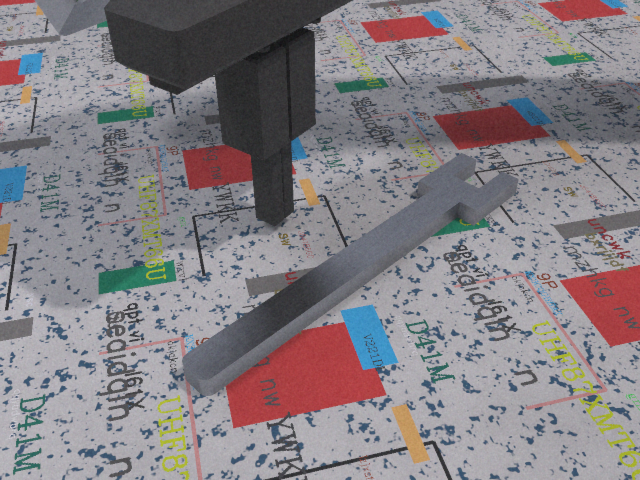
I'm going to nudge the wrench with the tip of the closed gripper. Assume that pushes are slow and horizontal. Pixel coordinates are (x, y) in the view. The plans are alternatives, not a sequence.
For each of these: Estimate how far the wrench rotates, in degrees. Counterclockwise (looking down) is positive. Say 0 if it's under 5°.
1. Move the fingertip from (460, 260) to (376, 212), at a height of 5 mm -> 18
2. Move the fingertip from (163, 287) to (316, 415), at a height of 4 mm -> 26
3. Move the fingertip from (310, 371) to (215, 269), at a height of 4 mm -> -29
